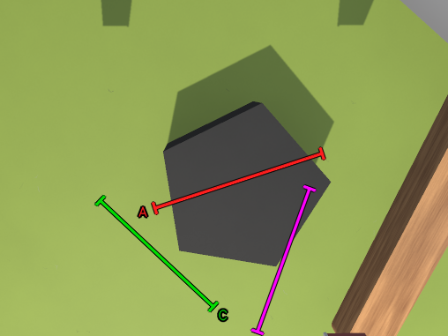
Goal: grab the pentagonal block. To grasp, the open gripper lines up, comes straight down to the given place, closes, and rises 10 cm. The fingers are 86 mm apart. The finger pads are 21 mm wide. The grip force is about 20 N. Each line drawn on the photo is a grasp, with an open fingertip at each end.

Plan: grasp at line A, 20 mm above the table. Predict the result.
It's held firmly, and lifts cleanly.
